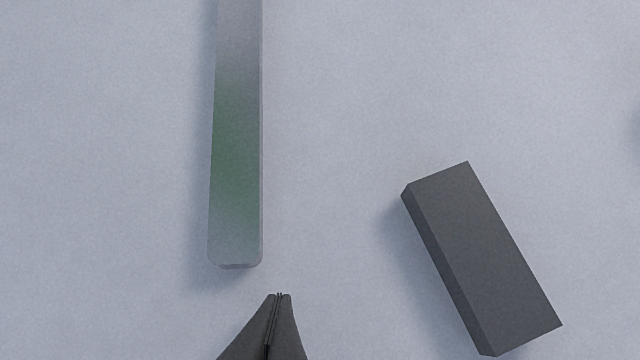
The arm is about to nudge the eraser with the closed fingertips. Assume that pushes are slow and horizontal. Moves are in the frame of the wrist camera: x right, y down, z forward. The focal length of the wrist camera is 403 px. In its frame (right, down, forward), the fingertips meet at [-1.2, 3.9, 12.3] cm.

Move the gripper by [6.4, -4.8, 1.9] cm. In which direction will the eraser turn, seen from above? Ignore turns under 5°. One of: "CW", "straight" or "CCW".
CW

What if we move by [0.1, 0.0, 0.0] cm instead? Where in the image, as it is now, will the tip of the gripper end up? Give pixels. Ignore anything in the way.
[283, 308]

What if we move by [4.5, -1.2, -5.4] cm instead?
[512, 338]

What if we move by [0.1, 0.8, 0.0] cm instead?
[283, 334]

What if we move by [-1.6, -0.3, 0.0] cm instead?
[227, 299]

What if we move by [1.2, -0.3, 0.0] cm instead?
[319, 298]
